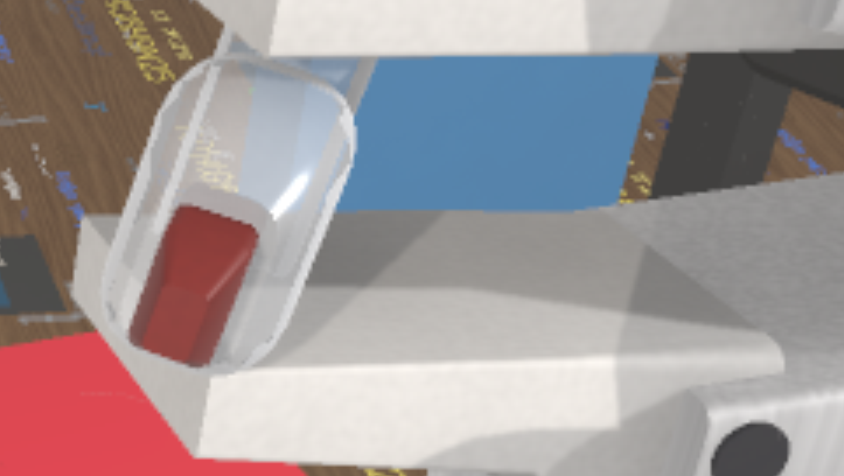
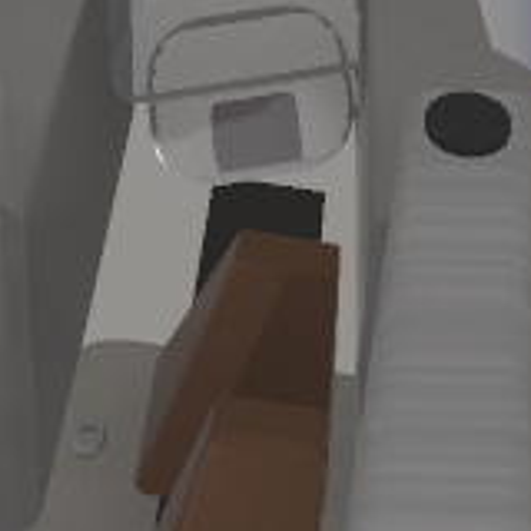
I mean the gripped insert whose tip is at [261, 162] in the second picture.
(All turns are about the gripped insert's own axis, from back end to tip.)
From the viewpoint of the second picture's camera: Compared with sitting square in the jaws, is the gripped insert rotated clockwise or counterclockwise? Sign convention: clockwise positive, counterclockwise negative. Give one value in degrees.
-10
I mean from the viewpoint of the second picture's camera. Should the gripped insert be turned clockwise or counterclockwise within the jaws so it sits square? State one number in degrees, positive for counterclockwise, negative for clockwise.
-10
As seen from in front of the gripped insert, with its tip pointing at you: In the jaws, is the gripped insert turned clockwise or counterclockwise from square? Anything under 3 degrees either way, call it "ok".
clockwise
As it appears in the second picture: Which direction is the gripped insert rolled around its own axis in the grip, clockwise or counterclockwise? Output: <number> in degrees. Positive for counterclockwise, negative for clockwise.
+10
